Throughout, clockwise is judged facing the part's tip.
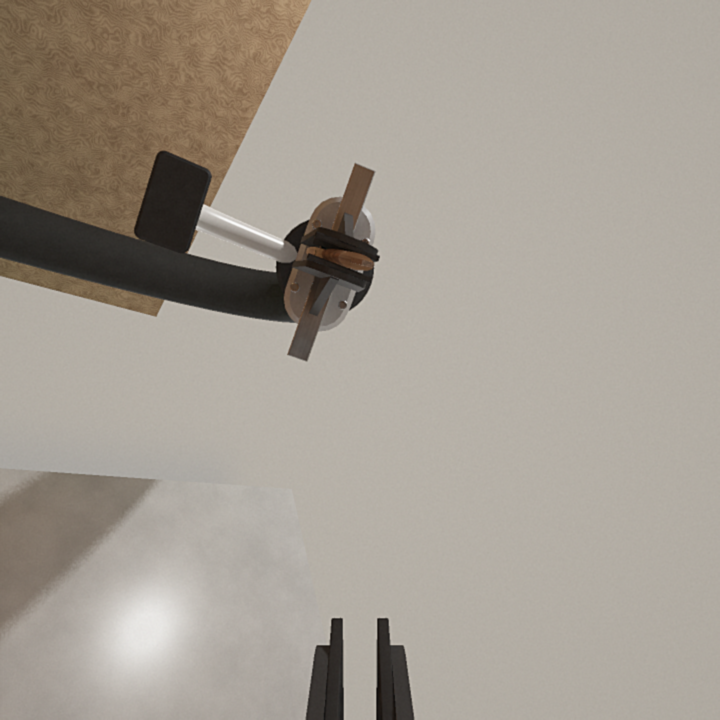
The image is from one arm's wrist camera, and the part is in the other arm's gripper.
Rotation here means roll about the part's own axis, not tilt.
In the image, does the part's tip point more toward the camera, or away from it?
Toward

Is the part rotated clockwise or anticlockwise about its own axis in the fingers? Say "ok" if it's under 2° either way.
Anticlockwise
